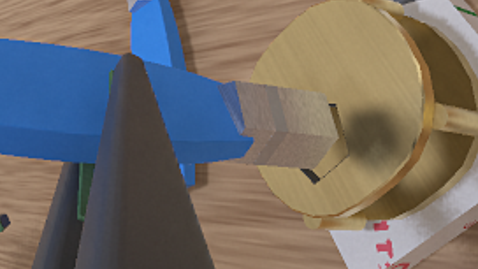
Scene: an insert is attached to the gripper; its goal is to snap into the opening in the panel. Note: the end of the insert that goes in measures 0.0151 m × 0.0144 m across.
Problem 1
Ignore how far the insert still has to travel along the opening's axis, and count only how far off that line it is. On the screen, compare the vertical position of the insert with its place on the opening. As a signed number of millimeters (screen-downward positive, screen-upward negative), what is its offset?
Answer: -2.1 mm

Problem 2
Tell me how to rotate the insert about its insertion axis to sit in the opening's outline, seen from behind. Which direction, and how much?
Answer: Clockwise, 6 degrees

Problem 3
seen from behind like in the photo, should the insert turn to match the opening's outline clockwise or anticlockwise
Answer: clockwise

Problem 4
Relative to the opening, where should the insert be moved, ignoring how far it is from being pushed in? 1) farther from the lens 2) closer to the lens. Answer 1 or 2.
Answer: 1

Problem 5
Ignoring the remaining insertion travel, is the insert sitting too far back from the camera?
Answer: No.

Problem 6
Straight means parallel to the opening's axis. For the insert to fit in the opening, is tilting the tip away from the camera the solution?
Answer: Yes

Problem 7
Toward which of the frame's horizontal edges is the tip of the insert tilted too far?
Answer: Toward the top edge
